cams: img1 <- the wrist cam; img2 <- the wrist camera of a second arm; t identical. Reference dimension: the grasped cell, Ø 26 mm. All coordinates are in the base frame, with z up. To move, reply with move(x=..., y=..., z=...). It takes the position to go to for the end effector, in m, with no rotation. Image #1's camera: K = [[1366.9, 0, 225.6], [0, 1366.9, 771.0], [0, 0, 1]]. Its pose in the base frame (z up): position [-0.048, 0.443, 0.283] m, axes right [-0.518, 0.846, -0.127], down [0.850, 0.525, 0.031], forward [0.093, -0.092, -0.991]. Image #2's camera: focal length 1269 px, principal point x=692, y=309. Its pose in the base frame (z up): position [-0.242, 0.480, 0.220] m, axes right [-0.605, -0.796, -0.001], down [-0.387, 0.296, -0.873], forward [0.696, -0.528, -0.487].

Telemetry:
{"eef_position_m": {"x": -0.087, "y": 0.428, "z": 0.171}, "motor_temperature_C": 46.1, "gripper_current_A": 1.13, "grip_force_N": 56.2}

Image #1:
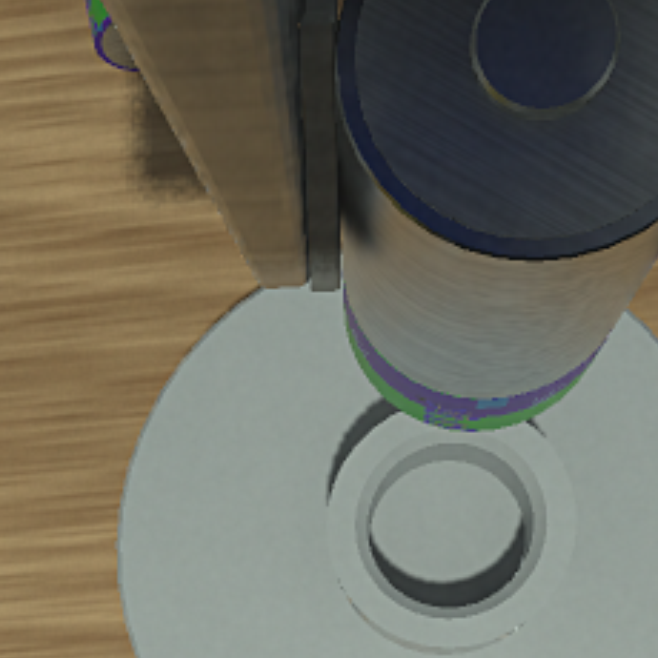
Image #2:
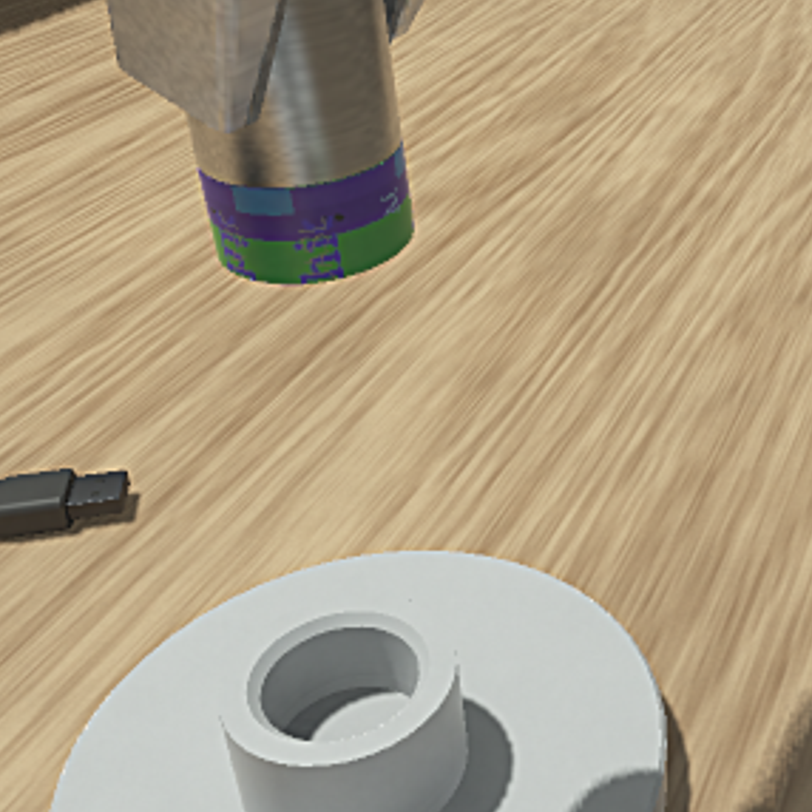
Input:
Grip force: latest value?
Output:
56.2 N

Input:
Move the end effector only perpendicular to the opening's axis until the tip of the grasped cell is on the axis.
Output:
move(x=-0.079, y=0.434, z=0.171)
